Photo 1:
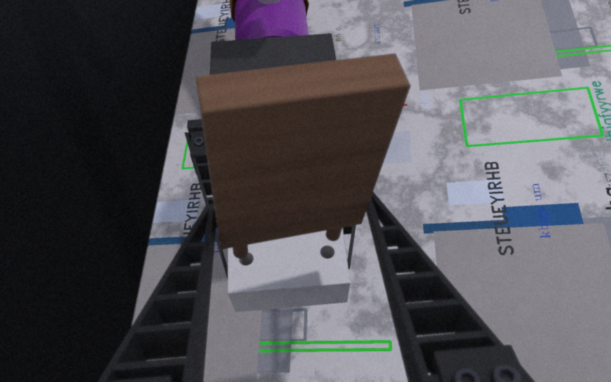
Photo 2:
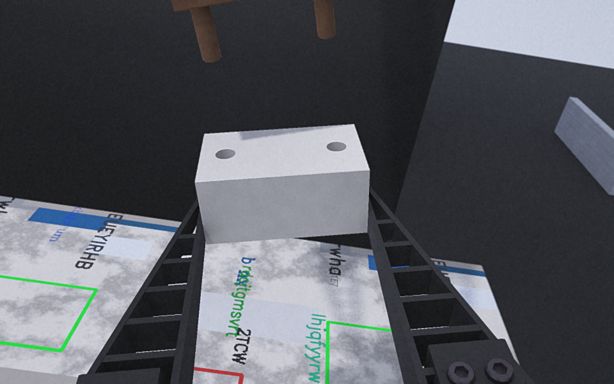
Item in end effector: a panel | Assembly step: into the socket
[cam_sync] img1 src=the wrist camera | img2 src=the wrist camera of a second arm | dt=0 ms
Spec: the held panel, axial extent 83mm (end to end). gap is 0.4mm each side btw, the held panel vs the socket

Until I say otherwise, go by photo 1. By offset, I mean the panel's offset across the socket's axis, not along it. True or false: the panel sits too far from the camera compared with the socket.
False
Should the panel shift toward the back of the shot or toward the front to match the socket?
Toward the back
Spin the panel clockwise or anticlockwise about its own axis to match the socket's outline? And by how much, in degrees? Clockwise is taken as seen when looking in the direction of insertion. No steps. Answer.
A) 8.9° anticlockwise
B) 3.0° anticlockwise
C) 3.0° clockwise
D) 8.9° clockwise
D
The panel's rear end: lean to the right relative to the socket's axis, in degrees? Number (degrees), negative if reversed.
5.3
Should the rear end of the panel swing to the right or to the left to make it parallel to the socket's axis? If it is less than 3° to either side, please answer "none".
left
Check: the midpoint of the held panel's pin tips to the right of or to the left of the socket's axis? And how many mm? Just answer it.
right, 0.7 mm
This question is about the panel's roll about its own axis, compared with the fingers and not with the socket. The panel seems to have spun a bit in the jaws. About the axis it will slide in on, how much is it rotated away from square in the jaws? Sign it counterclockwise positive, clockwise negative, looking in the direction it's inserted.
8.9°
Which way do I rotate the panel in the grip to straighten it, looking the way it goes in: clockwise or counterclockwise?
clockwise
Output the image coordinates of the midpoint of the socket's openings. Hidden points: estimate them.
(286, 255)
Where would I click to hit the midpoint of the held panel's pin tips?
(287, 243)
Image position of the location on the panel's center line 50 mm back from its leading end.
(295, 164)
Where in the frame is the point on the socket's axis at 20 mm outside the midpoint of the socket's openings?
(284, 233)
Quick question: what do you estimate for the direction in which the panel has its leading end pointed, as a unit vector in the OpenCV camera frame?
[-0.08, 0.53, 0.84]
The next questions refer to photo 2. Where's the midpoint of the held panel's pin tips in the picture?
(270, 48)
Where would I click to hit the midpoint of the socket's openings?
(281, 150)
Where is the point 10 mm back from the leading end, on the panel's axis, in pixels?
(264, 13)
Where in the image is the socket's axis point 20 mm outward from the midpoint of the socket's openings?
(276, 88)
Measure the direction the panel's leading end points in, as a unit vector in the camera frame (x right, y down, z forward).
[0.13, 0.82, 0.55]
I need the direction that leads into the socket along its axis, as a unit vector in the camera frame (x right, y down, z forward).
[0.03, 0.83, 0.56]
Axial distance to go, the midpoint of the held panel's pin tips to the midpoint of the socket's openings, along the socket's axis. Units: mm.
29.0 mm
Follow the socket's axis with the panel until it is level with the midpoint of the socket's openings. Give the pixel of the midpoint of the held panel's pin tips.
(277, 136)
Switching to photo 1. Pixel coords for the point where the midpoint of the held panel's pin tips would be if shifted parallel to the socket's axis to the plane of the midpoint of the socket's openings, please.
(290, 275)
